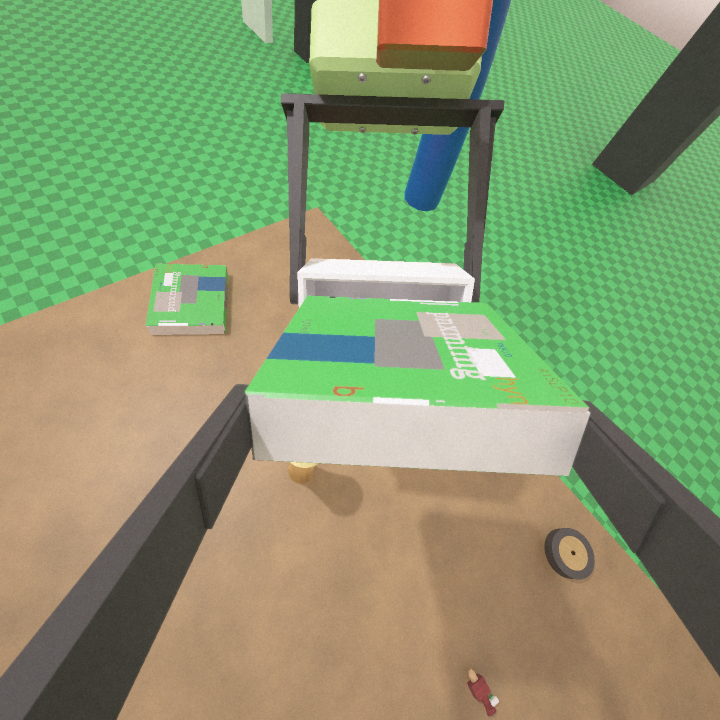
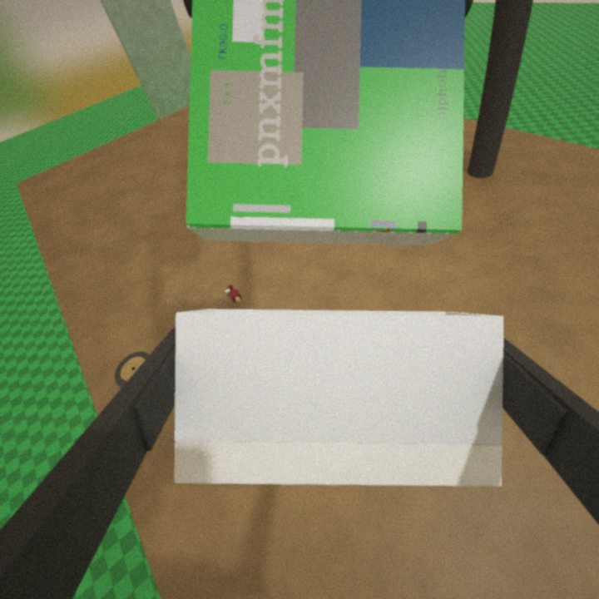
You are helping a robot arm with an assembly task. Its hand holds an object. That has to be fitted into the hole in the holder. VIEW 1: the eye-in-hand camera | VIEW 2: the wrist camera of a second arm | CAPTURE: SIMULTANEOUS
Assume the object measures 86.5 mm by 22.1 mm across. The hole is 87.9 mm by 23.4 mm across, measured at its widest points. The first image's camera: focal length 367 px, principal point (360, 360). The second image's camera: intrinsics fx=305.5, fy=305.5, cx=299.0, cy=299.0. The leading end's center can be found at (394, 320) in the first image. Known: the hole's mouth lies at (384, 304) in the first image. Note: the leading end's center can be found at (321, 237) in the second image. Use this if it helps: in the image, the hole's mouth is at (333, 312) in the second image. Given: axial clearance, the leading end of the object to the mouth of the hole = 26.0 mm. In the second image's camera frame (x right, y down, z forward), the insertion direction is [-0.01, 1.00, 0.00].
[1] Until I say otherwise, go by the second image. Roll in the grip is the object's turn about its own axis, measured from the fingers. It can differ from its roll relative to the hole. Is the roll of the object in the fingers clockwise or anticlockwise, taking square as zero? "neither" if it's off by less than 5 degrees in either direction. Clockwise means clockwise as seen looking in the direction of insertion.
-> neither
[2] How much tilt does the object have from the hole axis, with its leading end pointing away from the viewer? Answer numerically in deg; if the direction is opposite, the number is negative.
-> -1
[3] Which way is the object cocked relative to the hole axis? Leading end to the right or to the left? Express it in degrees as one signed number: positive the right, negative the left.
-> -1
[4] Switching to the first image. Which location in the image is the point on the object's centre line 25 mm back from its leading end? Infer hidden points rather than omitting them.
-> (397, 338)
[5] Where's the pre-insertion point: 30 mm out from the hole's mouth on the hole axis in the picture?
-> (386, 320)
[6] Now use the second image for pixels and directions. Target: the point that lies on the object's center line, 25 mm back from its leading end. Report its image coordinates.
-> (322, 166)
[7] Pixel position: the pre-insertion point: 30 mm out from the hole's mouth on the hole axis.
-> (334, 225)
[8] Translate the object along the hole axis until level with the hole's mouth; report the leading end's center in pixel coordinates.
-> (320, 311)
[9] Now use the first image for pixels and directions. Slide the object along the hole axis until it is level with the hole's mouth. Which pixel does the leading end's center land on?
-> (392, 306)
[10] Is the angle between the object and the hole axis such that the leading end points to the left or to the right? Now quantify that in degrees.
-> 1 degree right
